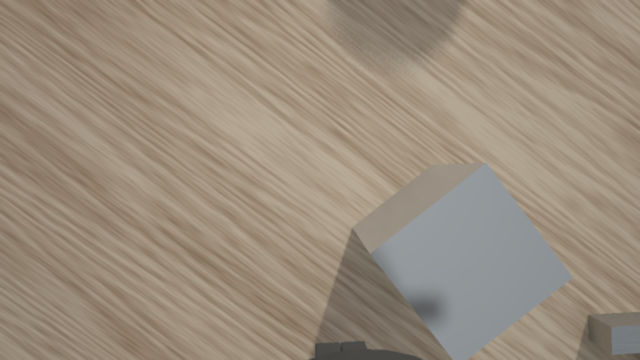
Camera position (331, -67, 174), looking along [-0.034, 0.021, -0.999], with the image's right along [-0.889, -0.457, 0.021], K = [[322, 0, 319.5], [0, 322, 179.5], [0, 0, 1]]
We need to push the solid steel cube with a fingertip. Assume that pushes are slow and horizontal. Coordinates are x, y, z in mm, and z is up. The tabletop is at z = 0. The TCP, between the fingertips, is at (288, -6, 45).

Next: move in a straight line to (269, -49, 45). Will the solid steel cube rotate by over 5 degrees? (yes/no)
no
